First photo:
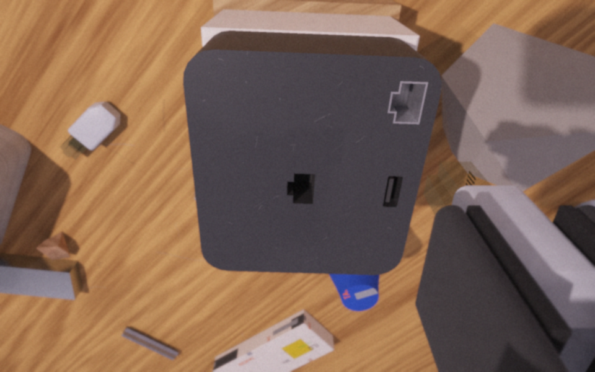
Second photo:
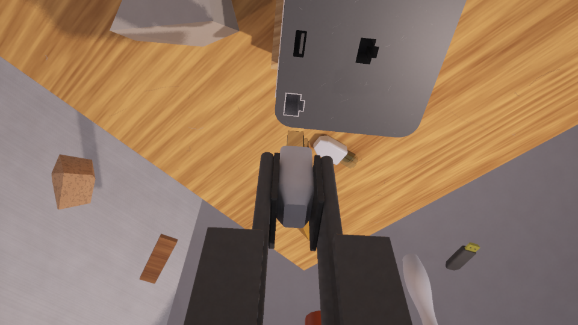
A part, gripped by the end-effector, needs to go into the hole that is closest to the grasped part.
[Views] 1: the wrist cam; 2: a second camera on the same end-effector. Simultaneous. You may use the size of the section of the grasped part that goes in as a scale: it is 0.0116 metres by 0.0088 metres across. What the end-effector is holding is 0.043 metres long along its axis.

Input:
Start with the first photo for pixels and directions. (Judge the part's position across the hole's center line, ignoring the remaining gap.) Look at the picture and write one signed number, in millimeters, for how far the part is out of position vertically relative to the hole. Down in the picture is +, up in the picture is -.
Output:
+4.6 mm

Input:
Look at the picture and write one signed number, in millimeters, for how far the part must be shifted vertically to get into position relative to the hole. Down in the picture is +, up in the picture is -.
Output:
-4.6 mm

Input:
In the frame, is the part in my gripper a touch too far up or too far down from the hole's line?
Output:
down

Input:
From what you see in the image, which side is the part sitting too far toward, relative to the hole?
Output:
The left

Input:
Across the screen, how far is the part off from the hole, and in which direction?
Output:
0.9 mm to the left
